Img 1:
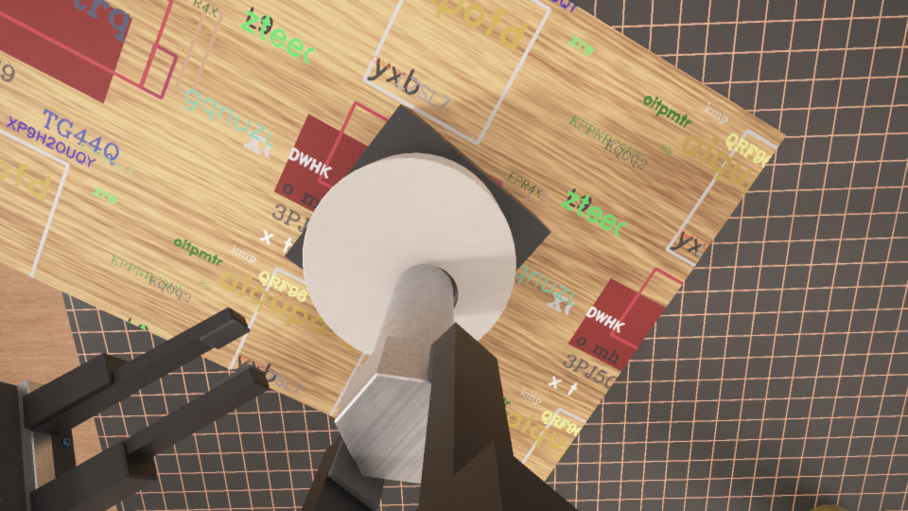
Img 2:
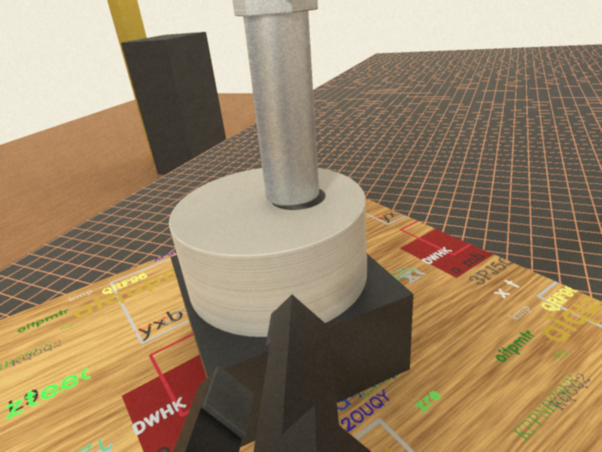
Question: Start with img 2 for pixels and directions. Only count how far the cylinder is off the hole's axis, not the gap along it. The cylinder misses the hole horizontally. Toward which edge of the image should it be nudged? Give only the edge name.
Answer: right
